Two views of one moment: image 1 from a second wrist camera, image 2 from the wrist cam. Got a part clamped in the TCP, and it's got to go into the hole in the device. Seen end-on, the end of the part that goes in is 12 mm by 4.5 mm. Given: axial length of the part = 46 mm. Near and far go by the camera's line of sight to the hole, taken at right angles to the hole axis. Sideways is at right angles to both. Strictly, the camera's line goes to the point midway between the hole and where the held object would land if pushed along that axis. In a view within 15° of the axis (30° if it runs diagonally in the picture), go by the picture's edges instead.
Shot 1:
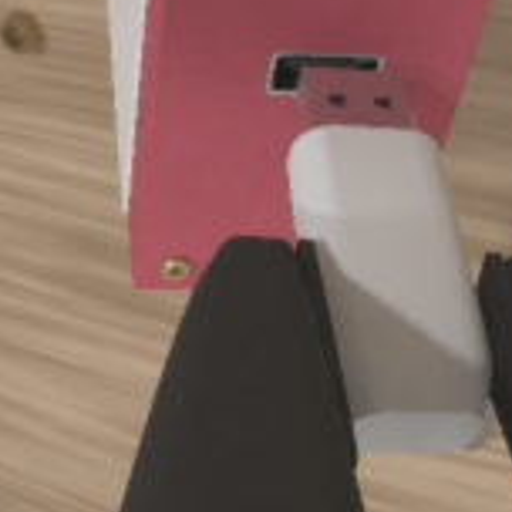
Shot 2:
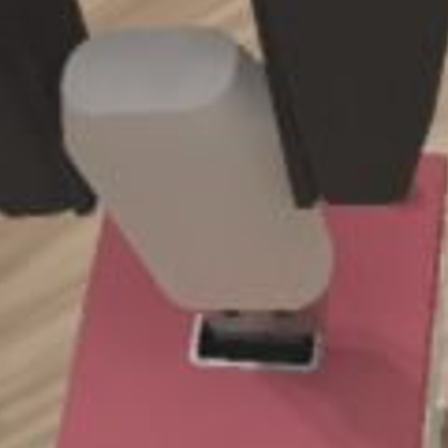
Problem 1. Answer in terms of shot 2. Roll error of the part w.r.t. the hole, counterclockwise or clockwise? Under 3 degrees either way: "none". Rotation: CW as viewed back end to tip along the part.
none
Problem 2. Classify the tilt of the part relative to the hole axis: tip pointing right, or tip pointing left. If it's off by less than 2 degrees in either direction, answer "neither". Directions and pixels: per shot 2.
right
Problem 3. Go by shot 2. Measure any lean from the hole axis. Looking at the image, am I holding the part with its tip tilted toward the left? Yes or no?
No
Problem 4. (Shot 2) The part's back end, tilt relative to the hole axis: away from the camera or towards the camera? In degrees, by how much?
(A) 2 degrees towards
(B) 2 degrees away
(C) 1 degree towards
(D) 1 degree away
A
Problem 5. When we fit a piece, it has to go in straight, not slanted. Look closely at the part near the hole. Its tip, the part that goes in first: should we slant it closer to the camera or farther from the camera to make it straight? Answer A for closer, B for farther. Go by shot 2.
A
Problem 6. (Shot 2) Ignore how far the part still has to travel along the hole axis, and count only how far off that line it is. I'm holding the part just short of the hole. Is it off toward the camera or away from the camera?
It's off away from the camera.
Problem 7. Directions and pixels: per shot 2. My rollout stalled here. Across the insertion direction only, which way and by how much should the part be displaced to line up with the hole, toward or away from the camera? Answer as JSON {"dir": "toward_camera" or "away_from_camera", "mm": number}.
{"dir": "toward_camera", "mm": 0.7}
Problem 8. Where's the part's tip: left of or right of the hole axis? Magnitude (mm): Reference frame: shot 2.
right, 2.3 mm
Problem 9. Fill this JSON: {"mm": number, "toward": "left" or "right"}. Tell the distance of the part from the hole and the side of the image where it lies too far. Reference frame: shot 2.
{"mm": 2.3, "toward": "right"}
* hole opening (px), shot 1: (325, 74)
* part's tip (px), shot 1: (348, 82)
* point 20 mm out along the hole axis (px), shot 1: (362, 190)
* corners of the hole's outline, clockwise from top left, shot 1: (276, 55), (380, 58), (371, 93), (269, 90)
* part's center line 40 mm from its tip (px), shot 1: (404, 376)
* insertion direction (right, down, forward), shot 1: [-0.09, -0.68, 0.73]
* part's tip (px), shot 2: (271, 313)
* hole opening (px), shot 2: (256, 340)
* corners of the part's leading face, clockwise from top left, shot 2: (218, 293), (329, 295), (325, 335), (212, 333)
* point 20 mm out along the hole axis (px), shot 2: (228, 251)
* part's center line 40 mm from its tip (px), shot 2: (169, 113)
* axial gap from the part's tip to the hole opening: 3.5 mm
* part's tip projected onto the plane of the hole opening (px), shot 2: (274, 327)
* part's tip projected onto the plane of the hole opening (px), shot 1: (342, 64)
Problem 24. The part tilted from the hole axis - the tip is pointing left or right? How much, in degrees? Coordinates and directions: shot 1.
right, 5 degrees
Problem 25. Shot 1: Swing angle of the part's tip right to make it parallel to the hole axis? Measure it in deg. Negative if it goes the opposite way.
-5
